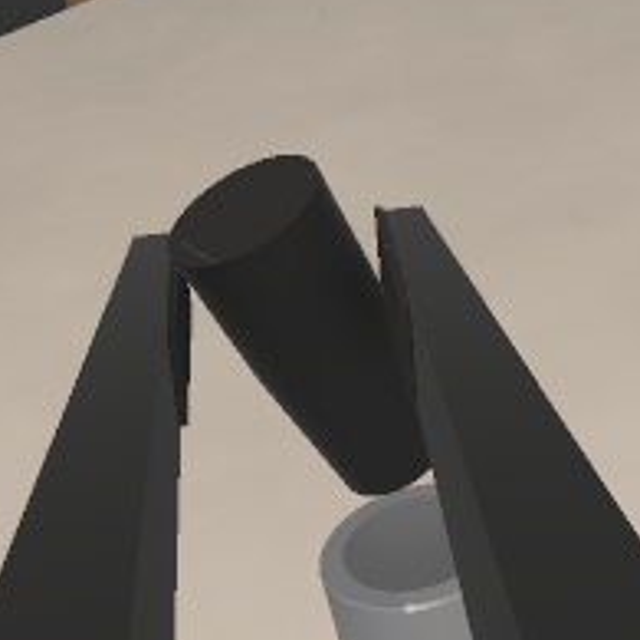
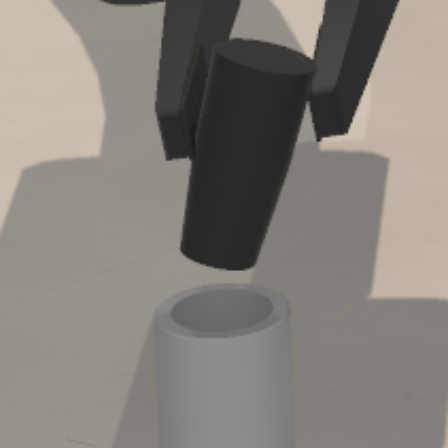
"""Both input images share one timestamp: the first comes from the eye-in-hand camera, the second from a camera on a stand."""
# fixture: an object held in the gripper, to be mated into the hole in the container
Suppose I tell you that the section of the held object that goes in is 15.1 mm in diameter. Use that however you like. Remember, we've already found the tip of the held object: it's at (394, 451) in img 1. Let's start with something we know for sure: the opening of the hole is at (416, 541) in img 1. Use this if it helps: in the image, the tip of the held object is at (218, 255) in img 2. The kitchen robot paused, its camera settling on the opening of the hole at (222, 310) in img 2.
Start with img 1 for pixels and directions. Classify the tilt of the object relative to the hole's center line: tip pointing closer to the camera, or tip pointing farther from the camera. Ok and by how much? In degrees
6° farther

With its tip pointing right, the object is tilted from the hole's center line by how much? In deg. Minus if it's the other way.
14

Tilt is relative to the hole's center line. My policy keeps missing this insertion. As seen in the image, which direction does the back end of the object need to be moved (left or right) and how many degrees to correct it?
Right, 14 degrees

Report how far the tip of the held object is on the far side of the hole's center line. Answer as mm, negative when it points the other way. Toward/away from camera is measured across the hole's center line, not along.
1.9

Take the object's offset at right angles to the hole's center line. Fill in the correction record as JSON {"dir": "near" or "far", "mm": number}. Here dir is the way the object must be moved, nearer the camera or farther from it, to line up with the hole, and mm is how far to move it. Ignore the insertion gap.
{"dir": "near", "mm": 1.9}
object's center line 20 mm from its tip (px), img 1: (306, 310)
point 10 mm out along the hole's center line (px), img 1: (396, 462)
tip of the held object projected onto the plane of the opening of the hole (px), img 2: (220, 315)
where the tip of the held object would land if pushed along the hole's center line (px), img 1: (414, 531)
